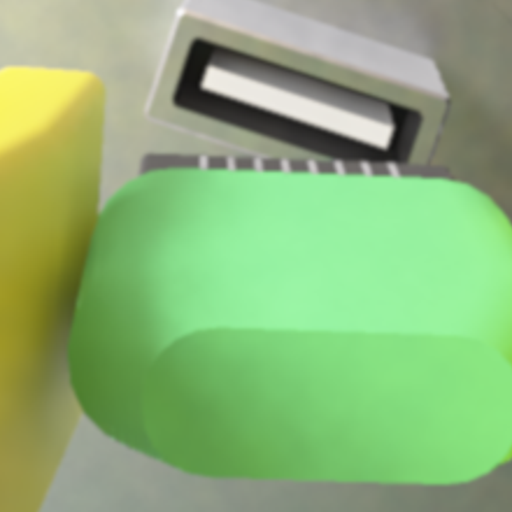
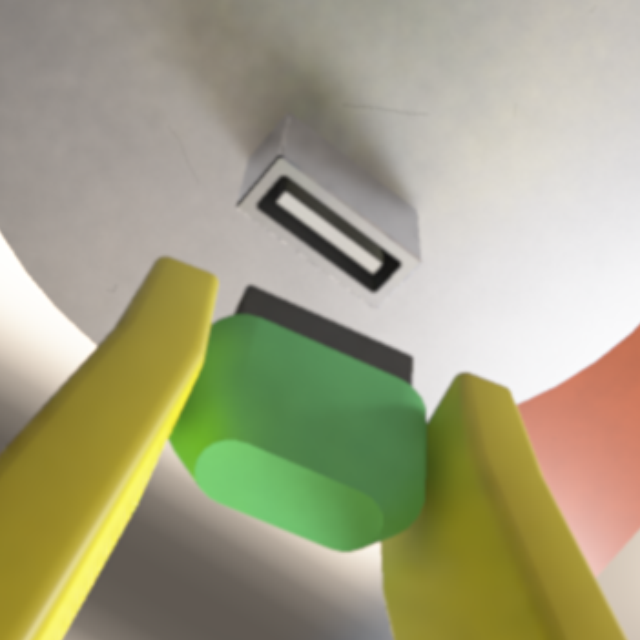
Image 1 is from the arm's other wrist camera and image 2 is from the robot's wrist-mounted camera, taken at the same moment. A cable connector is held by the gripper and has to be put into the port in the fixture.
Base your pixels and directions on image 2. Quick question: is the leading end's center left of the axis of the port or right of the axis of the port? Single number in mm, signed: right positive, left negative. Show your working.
Leading end at (321, 340), port at (329, 235)
Gap along the axis ≈ 31.2 mm
Pushed straight in, it lands at (329, 235)
Its miss has a component of 0.0 px left
Scale that way ≈ 6.48 px/mm
Offset = 0.0 / 6.48 = 0.0 mm
Answer: 0.0
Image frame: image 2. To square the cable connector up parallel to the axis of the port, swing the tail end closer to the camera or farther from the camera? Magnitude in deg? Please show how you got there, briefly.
If it were straight, the cable connector would be seen about 32° from end-on
It's seen about 29° from end-on
Its tail end leans 32 - 29 = 3° closer to the camera, so its leading end points farther from the camera
Answer: Farther, 3 degrees
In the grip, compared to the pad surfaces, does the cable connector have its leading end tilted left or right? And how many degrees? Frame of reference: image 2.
Right, 6 degrees
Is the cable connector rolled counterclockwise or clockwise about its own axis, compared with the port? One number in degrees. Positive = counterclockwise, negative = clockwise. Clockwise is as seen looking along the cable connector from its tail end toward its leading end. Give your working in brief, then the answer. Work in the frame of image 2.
Across its leading end, its midline runs from (237, 303) to (404, 377)
Matched to the port, that would run from (249, 286) to (391, 393)
So it's rolled about 15° counterclockwise
Answer: 15
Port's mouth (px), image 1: (297, 108)
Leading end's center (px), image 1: (294, 203)
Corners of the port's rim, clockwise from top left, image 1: (192, 34), (425, 112), (401, 182), (169, 105)
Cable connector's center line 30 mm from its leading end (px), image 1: (327, 374)
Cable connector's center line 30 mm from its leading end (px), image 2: (293, 475)
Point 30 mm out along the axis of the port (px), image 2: (322, 336)
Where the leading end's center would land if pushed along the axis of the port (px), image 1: (297, 108)
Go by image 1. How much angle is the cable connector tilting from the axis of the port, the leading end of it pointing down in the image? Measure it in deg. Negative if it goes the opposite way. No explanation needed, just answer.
-1
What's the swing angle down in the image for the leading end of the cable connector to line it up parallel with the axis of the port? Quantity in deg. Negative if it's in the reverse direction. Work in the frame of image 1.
1
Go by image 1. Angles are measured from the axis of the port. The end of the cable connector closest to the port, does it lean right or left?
It leans left.
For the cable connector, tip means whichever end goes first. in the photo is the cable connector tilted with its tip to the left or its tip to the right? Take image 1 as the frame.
left
